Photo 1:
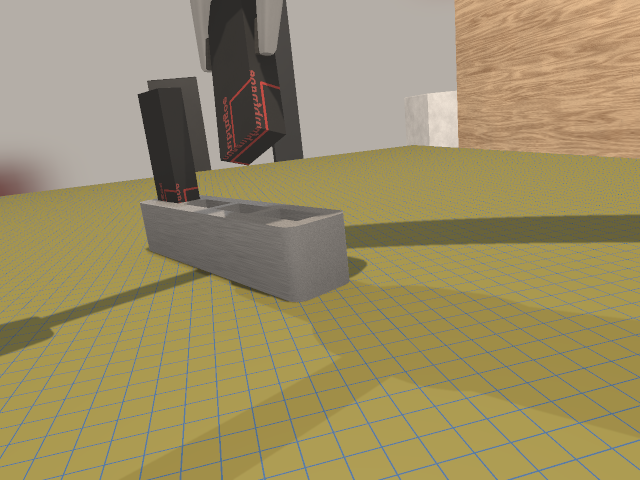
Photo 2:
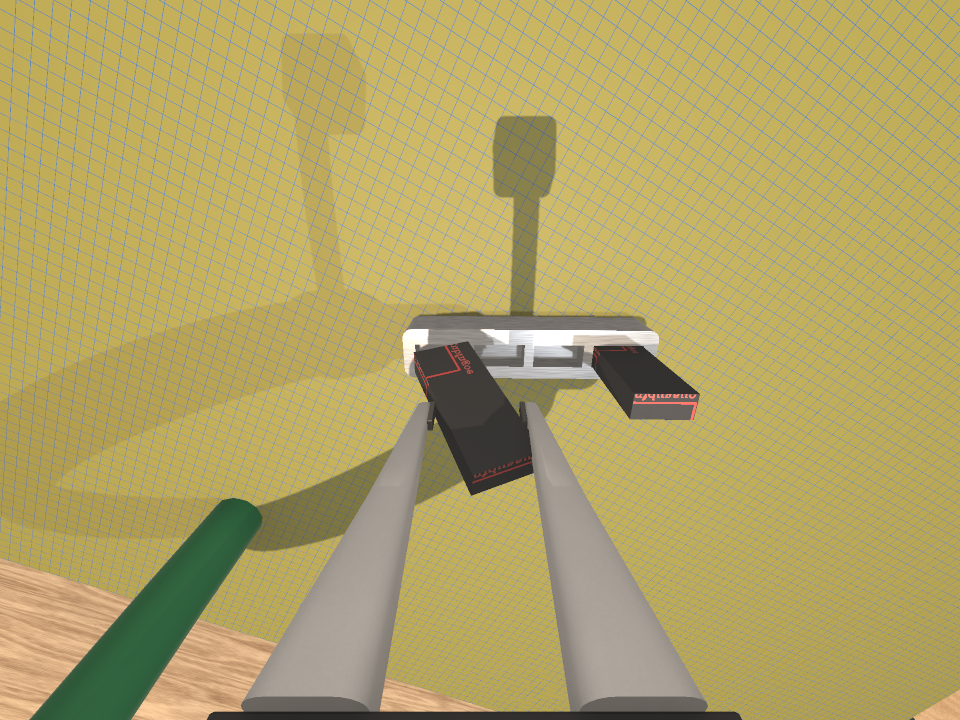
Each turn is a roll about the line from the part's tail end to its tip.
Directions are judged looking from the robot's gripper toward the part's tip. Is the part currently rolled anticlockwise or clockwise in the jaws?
Clockwise
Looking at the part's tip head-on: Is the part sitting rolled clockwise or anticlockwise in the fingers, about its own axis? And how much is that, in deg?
Anticlockwise, 4 degrees
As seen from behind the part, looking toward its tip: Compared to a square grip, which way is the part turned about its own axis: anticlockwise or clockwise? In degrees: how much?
Clockwise, 4 degrees
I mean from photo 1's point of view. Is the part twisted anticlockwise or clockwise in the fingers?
Anticlockwise
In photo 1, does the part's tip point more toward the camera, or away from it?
Toward
